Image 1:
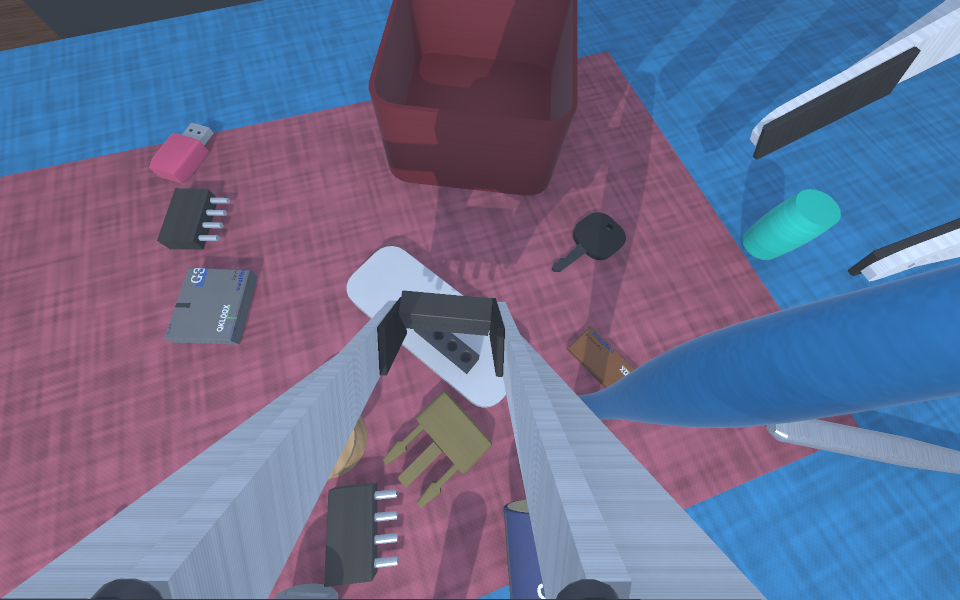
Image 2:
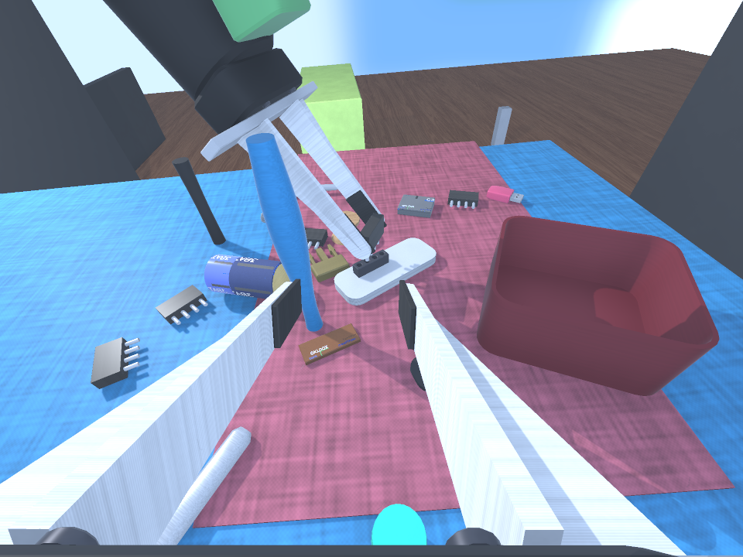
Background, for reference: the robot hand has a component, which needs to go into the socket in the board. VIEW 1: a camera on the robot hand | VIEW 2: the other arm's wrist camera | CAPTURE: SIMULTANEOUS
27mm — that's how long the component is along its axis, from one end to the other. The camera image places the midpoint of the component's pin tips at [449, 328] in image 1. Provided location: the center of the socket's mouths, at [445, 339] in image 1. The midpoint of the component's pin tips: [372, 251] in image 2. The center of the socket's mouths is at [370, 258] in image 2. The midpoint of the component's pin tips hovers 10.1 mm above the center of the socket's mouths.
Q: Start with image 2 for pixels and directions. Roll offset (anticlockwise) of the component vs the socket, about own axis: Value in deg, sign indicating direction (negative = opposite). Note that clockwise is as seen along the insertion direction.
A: 34
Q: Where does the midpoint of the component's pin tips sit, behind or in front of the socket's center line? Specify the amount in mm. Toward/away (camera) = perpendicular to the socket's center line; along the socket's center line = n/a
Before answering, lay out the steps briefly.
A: Image 2: bottom at [372, 251], socket at [370, 258]
Image 1: bottom at [449, 328], socket at [445, 339]
Let g be the gap along the axis, d the offset away from image 2's camera, and s the offset to the right in image 2
s ≈ 1.8 mm
In image 2 it looks 6.0 mm out along the axis: 0.76 g + 0.65 d = 6.0
In image 1 it looks 2.3 mm across the axis (right is positive): -0.99 d - 0.16 s = 2.3
Solving: g = 10.1 mm, d = -2.6 mm
So: in front, 2.6 mm
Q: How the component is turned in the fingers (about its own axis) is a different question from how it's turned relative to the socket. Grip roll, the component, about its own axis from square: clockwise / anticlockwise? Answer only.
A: clockwise
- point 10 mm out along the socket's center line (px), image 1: [444, 334]
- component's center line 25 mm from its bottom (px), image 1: [446, 307]
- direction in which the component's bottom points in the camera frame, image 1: [-0.02, 0.37, 0.93]
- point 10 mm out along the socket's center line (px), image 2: [370, 249]
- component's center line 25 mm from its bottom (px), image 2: [371, 226]
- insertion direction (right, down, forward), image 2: [0.05, 0.71, 0.70]
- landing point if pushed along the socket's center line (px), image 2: [373, 260]
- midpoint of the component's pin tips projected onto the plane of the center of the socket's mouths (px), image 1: [449, 334]
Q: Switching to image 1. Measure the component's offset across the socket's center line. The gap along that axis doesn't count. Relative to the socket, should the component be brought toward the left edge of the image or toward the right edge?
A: It should be brought toward the left edge.
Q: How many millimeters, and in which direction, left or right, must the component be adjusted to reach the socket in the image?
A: 2.2 mm, left
